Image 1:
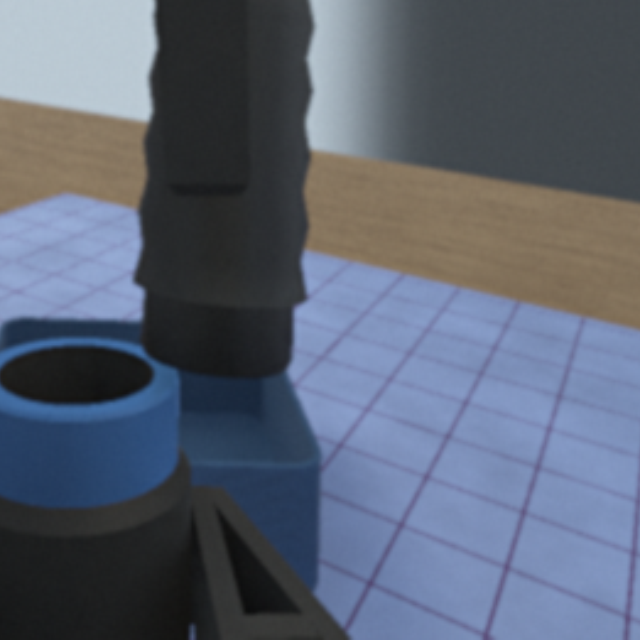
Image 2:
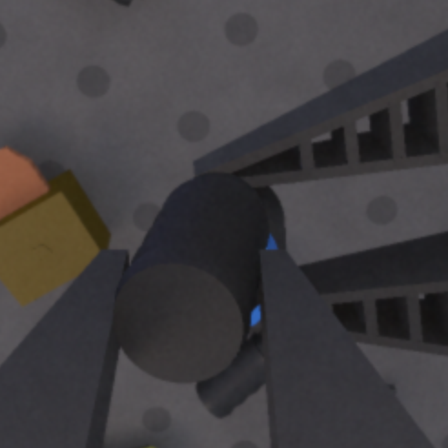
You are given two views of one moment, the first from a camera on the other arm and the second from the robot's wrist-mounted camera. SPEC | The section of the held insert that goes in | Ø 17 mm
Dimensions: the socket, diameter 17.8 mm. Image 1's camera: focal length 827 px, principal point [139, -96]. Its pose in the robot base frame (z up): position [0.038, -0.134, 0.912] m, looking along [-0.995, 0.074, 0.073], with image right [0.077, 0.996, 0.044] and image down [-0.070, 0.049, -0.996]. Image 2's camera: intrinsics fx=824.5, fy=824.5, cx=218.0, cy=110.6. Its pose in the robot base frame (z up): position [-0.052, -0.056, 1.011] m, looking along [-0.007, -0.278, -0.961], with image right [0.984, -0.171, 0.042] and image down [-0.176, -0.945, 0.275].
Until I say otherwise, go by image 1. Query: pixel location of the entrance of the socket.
[75, 372]
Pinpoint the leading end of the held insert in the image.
[215, 356]
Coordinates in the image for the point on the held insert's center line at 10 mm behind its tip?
[220, 259]
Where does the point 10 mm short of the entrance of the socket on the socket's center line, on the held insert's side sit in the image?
[78, 278]
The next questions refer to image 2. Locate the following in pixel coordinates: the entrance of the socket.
[220, 282]
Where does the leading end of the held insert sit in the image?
[219, 213]
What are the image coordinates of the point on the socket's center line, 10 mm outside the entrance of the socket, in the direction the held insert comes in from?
[218, 310]
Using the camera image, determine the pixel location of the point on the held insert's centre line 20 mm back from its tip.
[201, 259]
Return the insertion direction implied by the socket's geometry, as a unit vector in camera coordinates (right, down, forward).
[0.05, -0.31, 0.95]
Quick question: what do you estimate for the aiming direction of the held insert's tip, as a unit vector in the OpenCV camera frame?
[0.14, -0.25, 0.96]
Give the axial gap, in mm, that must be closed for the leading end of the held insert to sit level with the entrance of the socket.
2 mm
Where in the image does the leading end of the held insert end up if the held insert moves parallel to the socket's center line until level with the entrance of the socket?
[220, 208]
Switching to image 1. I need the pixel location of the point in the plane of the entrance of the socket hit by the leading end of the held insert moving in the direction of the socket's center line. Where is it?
[215, 378]
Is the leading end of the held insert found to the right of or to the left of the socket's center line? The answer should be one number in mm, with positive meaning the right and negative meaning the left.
16
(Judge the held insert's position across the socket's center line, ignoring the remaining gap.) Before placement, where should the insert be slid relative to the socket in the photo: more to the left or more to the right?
It should be slid more to the left.
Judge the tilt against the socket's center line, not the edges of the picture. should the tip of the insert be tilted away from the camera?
yes
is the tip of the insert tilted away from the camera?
no
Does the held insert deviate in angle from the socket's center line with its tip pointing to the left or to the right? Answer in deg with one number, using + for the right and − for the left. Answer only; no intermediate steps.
-4
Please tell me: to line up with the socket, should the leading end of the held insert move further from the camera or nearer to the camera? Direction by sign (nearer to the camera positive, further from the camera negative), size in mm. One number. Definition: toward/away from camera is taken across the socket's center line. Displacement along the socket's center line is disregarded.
-1
